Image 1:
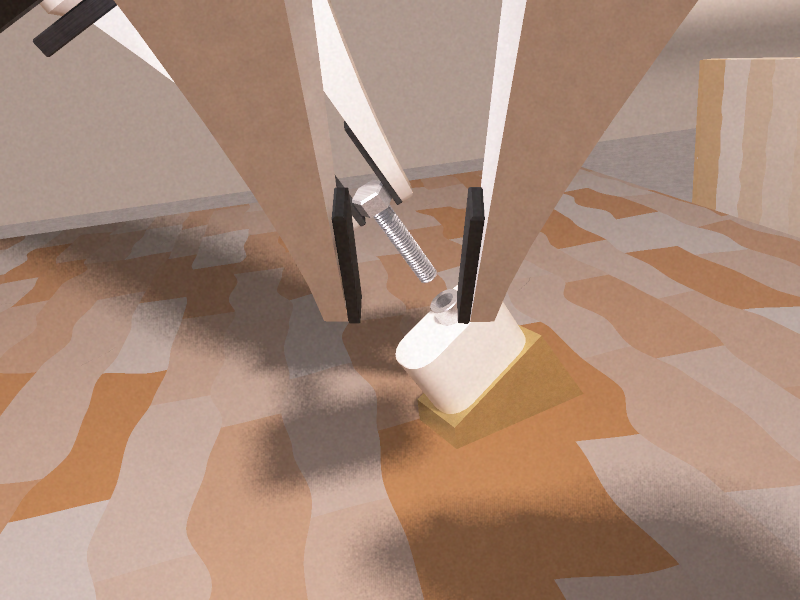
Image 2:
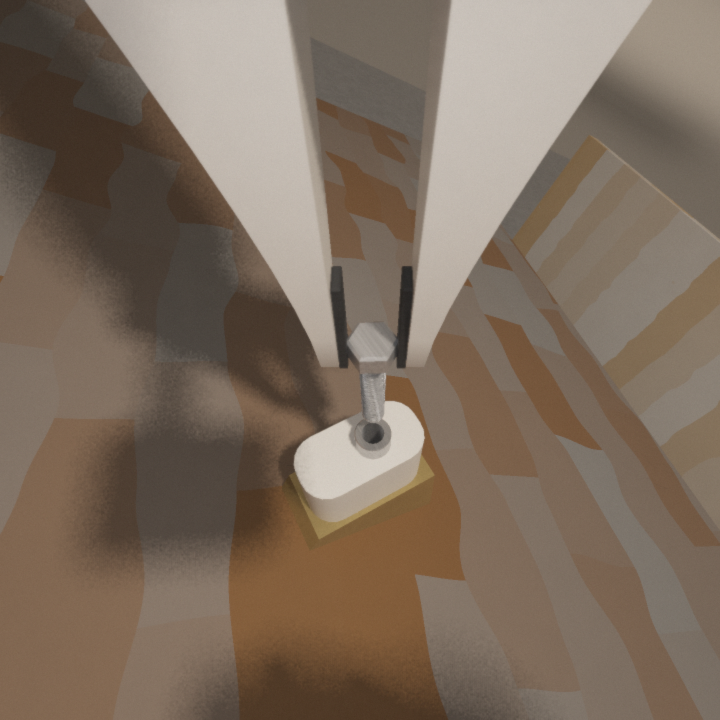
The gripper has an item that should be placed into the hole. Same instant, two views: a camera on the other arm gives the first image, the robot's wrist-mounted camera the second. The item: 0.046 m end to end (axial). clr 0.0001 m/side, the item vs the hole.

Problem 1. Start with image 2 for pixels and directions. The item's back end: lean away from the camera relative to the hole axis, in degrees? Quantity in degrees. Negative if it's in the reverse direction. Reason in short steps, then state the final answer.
If it were straight, the item would be seen about 26° from end-on
It's seen about 25° from end-on
Its back end leans 26 - 25 = 1° toward the camera, so its tip points away from the camera
Answer: -1
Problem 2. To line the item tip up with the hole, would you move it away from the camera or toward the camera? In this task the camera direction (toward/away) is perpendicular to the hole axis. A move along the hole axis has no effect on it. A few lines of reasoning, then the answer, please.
Image 2: tip at [373, 412], hole at [372, 433]
Image 1: tip at [428, 276], hole at [444, 300]
Let g be the gap along the axis, d the offset away from image 2's camera, and s the offset to the right in image 2
s ≈ 0.1 mm
In image 2 it looks 7.0 mm out along the axis: 0.41 g + 0.91 d = 7.0
In image 1 it looks 11.3 mm out along the axis: 0.83 g + 0.54 d - 0.11 s = 11.3
Solving: g = 12.2 mm, d = 2.2 mm
Answer: toward
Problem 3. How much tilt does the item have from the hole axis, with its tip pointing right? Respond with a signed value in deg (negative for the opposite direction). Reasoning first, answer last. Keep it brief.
Tip at [373, 412]
30 mm back along its center line: [372, 369]
If it were straight, that would be at [372, 366]
The difference has a component of 0.0 px right
At about 3.42 px/mm, that's 0.0 / 3.42 = 0.0 mm
Its back end leans asin(0.0 / 30) = 0° that way
Answer: 0
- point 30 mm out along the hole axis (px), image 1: [406, 247]
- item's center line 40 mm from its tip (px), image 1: [375, 202]
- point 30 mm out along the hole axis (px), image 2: [372, 393]
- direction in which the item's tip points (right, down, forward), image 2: [0.02, 0.53, 0.85]
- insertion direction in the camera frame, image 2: [0.02, 0.55, 0.83]
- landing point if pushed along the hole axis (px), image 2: [373, 427]
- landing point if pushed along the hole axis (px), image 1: [443, 297]
